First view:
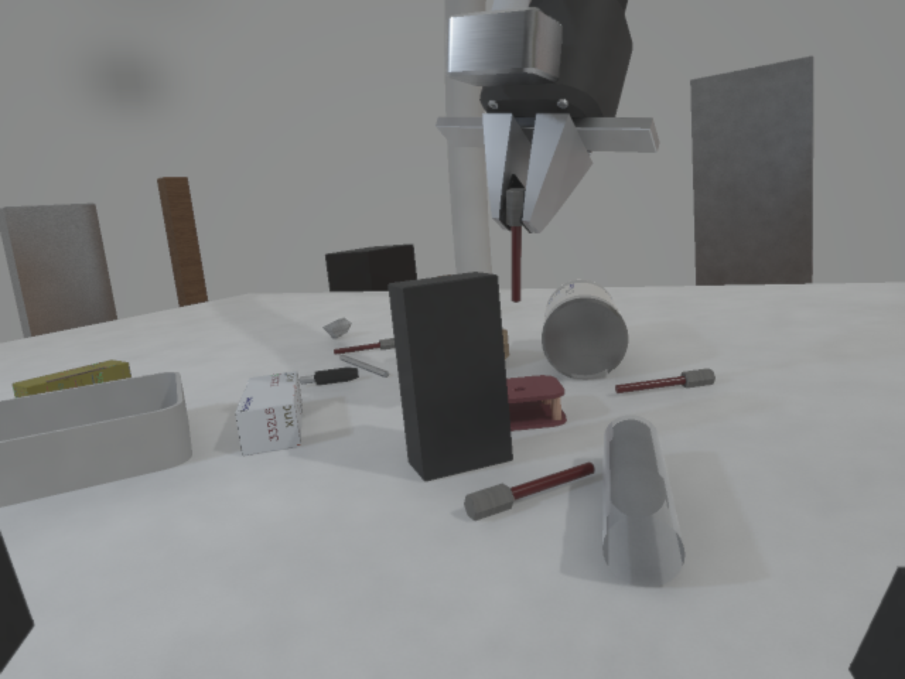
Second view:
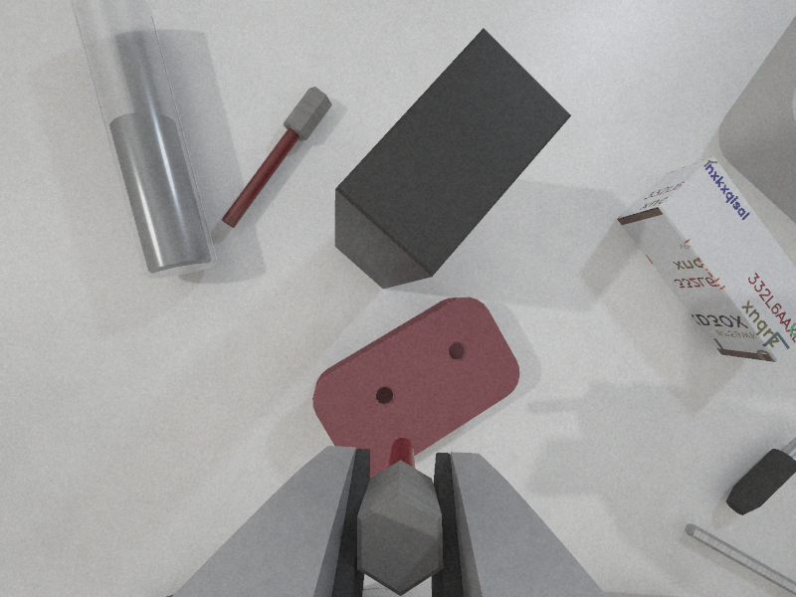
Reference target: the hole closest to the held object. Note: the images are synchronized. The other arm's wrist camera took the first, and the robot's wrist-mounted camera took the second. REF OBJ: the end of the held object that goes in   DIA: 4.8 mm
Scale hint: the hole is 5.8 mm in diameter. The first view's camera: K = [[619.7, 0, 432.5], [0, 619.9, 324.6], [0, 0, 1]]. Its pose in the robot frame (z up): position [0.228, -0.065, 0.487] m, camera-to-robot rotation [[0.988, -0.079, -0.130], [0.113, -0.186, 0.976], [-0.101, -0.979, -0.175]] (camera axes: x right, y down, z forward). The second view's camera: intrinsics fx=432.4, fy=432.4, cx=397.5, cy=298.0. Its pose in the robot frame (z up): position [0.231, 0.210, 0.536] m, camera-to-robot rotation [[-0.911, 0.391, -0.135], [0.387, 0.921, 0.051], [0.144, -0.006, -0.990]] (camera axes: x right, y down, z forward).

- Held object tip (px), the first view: (516, 301)
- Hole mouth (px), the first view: (519, 389)
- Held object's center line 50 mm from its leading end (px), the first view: (516, 201)
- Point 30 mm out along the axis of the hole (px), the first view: (514, 331)
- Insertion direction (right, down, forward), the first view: [0.10, 0.98, 0.17]
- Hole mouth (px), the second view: (385, 396)
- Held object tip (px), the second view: (402, 448)
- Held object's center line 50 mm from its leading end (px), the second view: (400, 524)
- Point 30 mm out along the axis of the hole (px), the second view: (398, 421)
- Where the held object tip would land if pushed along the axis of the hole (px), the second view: (380, 401)
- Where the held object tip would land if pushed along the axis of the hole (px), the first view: (522, 388)
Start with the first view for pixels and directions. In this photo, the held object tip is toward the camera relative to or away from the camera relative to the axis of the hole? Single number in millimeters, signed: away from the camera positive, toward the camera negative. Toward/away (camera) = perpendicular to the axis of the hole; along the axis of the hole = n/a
1.1
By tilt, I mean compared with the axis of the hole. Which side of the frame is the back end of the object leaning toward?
Right
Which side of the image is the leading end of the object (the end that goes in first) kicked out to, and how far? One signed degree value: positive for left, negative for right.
4°
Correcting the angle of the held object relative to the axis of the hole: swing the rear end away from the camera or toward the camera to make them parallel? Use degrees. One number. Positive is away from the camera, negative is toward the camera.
13
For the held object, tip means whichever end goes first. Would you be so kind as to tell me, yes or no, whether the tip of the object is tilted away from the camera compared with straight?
Yes
